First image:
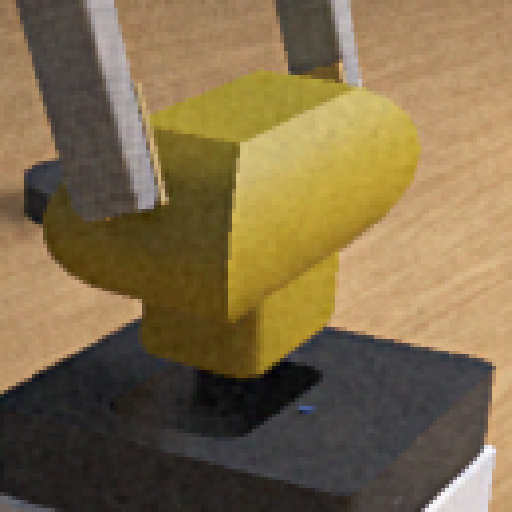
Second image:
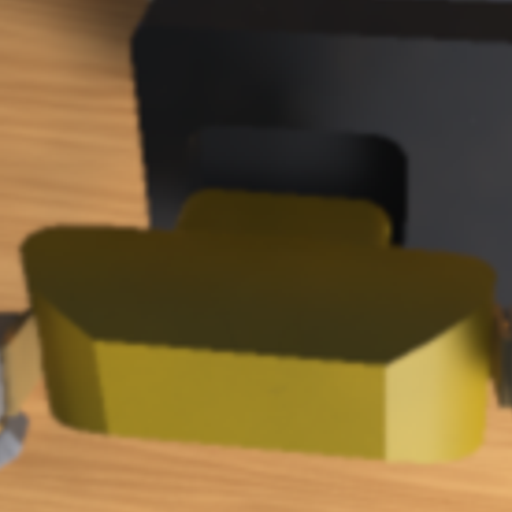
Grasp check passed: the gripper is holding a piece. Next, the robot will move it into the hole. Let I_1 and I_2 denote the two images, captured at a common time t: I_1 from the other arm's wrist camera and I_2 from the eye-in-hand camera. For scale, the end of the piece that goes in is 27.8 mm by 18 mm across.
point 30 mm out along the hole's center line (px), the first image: (228, 180)
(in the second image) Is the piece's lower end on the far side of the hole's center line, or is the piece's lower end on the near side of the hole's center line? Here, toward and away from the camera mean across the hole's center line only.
far side
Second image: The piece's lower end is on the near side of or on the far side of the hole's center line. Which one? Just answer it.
far side
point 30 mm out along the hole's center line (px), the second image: (264, 325)
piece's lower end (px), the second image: (289, 246)
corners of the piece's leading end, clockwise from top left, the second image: (189, 187), (385, 202), (383, 303), (199, 288)
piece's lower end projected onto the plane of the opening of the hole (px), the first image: (237, 394)
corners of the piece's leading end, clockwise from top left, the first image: (136, 352), (230, 293), (336, 317), (250, 381)
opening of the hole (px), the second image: (298, 195)
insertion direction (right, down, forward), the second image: [0.09, -0.59, 0.80]
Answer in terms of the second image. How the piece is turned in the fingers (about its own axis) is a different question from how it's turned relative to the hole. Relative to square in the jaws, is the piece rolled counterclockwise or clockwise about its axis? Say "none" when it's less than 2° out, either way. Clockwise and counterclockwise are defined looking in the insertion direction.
none
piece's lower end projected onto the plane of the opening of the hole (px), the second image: (297, 211)
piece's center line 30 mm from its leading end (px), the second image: (245, 392)
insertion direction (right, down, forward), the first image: [-0.03, 0.89, 0.45]
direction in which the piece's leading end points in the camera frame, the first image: [-0.04, 0.88, 0.48]
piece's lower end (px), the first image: (239, 334)
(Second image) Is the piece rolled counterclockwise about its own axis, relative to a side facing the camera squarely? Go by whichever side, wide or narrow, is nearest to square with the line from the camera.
yes
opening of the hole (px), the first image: (219, 390)
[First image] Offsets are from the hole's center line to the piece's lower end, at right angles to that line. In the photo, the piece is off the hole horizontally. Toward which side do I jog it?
The left side
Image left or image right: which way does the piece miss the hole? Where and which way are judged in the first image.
Image right
